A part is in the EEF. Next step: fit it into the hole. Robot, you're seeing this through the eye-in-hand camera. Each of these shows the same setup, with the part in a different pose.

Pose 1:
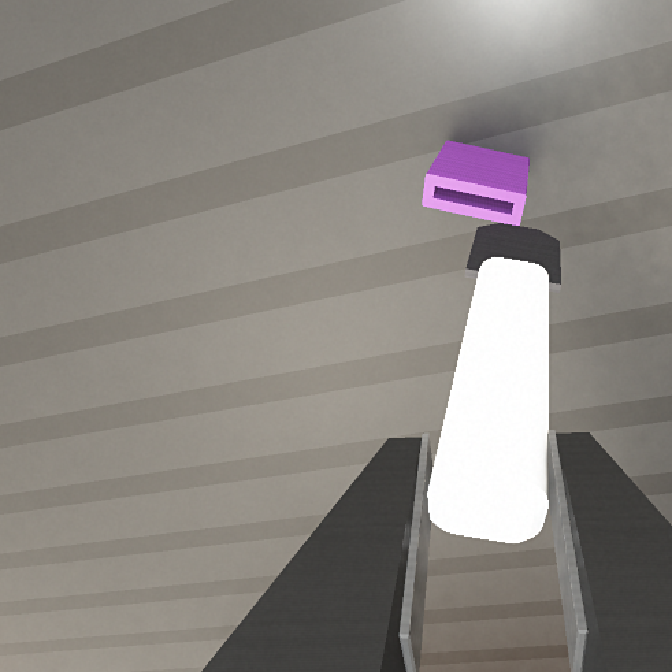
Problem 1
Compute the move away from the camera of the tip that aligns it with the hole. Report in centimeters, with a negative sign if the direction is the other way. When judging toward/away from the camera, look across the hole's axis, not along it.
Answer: 0.00
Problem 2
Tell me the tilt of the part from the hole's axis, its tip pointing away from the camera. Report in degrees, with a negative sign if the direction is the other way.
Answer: 0
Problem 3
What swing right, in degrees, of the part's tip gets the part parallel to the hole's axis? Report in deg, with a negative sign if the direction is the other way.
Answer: 0
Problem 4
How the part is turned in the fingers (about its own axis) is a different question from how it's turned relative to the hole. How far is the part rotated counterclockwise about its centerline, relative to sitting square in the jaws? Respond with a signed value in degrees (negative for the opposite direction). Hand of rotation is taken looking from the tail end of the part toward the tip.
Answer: -10
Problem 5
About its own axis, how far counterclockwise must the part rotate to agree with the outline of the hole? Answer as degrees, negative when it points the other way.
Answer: -3
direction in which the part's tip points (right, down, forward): [0.09, -0.56, 0.82]

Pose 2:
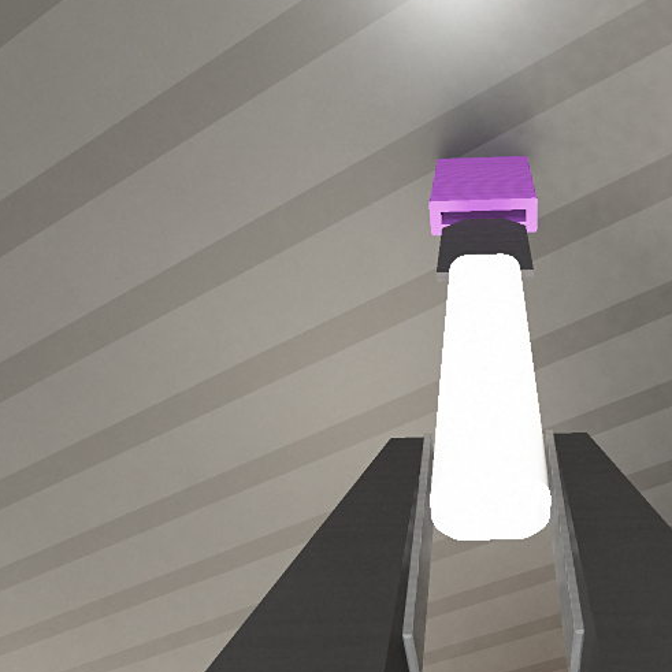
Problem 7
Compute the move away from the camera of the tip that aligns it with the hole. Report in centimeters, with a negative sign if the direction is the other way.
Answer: 0.00
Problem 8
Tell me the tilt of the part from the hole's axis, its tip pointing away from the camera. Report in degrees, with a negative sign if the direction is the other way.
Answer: 0
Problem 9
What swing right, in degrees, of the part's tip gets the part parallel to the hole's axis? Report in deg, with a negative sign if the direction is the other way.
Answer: 0
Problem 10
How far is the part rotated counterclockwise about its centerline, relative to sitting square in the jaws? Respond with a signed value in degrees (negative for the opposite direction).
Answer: 0
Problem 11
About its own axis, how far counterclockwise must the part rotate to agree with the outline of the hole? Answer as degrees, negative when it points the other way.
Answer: 0
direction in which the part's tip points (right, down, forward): [-0.01, -0.58, 0.81]

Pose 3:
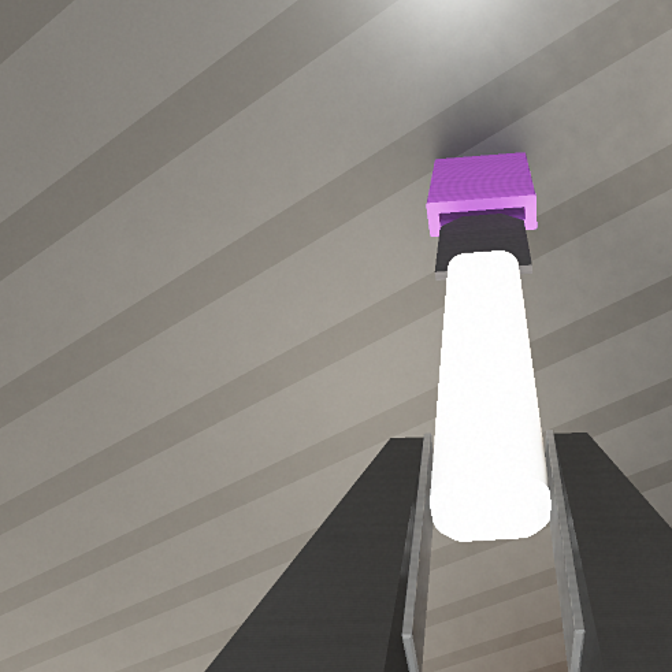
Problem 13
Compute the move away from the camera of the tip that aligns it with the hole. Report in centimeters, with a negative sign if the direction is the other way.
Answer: -0.01
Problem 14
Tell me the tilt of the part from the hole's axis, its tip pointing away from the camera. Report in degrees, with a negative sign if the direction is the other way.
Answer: 0
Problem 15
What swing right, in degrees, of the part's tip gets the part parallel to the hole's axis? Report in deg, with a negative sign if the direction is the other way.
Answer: 0
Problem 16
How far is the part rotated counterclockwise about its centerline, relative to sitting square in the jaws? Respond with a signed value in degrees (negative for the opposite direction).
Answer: 2
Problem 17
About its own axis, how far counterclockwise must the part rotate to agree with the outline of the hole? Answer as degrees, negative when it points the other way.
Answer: 0
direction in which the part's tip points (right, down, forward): [-0.01, -0.59, 0.81]
